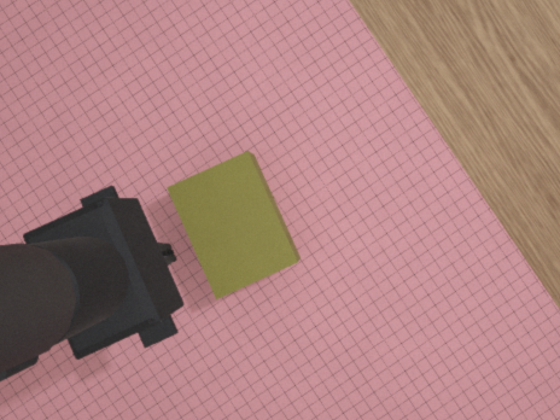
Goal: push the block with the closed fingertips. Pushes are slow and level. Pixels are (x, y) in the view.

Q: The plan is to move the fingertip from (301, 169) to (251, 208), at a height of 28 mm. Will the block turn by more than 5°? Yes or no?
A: No
